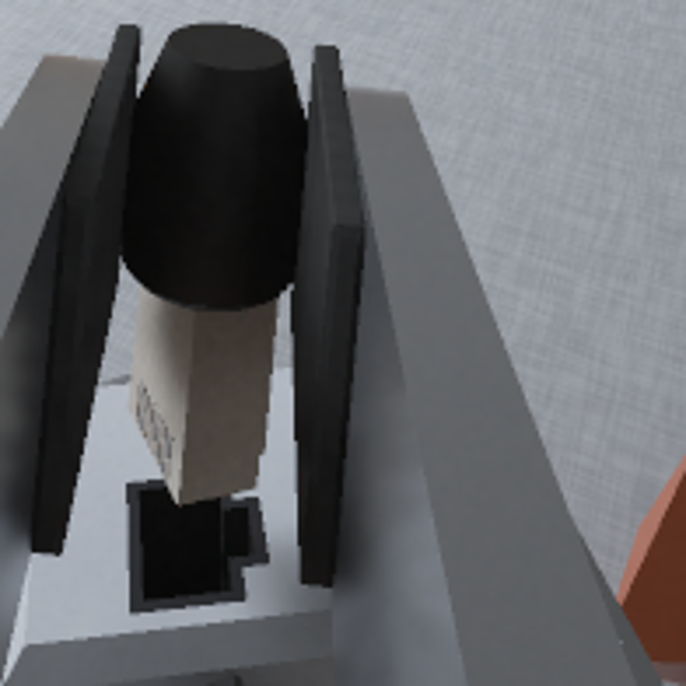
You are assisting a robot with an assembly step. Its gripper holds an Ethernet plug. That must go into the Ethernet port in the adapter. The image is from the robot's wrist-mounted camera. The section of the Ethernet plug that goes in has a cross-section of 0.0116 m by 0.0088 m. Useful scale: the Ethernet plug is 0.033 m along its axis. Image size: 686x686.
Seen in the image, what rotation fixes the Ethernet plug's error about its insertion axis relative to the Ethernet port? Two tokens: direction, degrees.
clockwise 18
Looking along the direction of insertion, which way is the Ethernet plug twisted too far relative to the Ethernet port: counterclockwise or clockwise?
counterclockwise
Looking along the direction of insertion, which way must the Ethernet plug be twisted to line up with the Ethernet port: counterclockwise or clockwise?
clockwise
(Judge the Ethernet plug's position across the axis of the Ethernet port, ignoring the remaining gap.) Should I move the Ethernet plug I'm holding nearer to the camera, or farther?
I should move it farther.
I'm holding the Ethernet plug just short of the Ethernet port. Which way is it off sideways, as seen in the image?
Right.
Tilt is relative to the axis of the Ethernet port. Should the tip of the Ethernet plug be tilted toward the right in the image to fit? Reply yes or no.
yes
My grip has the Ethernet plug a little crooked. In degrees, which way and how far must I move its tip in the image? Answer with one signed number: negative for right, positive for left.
-8°
